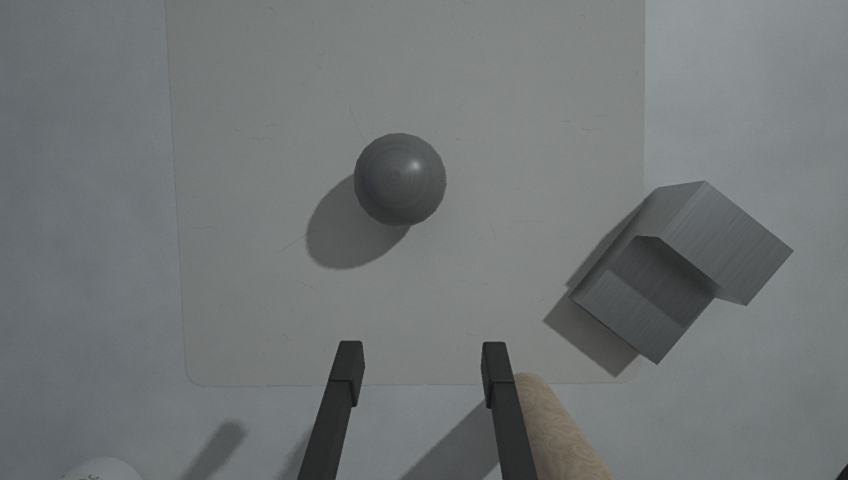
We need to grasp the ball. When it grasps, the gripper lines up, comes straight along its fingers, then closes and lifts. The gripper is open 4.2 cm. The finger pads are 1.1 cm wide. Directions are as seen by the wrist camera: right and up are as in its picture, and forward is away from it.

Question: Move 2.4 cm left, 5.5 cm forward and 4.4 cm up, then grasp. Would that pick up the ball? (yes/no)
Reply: no

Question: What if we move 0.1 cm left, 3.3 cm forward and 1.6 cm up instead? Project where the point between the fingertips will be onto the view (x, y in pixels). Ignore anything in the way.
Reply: (420, 296)

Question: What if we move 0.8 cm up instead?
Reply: (422, 331)

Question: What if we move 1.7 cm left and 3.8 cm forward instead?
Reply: (386, 328)

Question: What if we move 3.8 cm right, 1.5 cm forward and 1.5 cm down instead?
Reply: (517, 381)
